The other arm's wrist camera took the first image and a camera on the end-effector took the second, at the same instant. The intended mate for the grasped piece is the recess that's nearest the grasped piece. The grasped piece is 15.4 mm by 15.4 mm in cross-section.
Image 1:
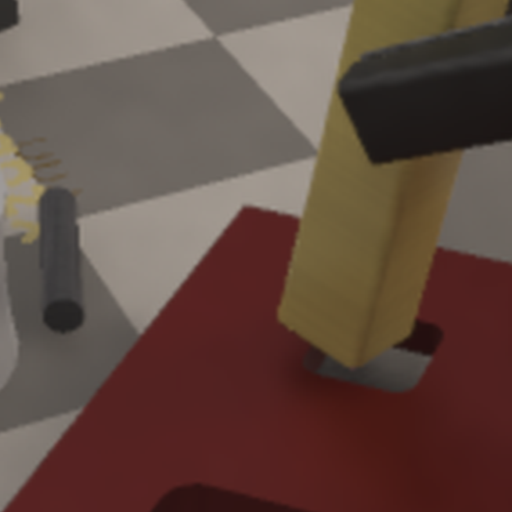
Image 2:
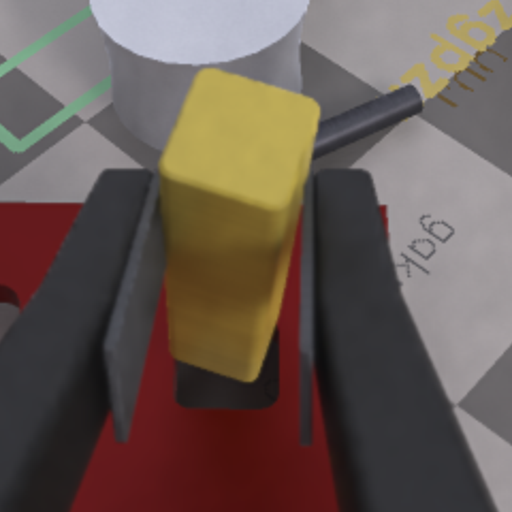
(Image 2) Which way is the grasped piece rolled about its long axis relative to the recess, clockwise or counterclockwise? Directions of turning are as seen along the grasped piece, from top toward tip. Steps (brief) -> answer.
Across its tip, its midline runs from [184, 317] to [265, 343]
Matched to the recess, that would run from [182, 328] to [267, 331]
So it's rolled about 17° clockwise
So: clockwise
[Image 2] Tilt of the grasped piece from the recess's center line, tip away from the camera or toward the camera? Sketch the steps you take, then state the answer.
Tip at [225, 330]
50 mm back along its center line: [235, 201]
If it were straight, that would be at [210, 135]
The difference has a component of 62.2 px toward the camera
At about 5.98 px/mm, that's 62.2 / 5.98 = 10.4 mm
Its top leans asin(10.4 / 50) = 12° that way, so its tip points away from the camera
So: away
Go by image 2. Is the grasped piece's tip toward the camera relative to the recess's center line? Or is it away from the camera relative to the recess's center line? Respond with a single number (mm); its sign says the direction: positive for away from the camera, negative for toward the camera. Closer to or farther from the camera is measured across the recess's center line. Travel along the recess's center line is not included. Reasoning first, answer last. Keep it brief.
Image 2: tip at [225, 330], recess at [226, 362]
Image 1: tip at [344, 326], recess at [373, 347]
Let g be the gap along the axis, d the offset away from image 2's camera, and s the offset to the right in image 2
s ≈ 0.2 mm
In image 2 it looks 5.4 mm out along the axis: 0.49 g + 0.87 d = 5.4
In image 1 it looks 3.1 mm out along the axis: 0.8 g + 0.16 d + 0.58 s = 3.1
Solving: g = 2.8 mm, d = 4.6 mm
So: 4.6
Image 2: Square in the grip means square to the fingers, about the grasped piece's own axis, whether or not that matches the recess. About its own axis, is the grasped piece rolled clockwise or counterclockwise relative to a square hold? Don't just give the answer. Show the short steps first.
Across its tip, its midline runs from [184, 317] to [265, 343]
Square in the fingers, that would run from [182, 328] to [267, 332]
So it's rolled about 17° clockwise
So: clockwise
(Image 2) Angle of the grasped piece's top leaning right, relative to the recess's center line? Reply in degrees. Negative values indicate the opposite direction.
3
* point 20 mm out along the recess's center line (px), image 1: [374, 234]
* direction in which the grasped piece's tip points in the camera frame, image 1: [-0.23, 0.75, 0.62]
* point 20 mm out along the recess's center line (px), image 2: [221, 298]
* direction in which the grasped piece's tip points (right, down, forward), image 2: [-0.10, 0.50, 0.86]
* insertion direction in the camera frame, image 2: [-0.02, 0.66, 0.75]
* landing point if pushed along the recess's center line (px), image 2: [225, 338]
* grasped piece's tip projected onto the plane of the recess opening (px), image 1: [344, 341]
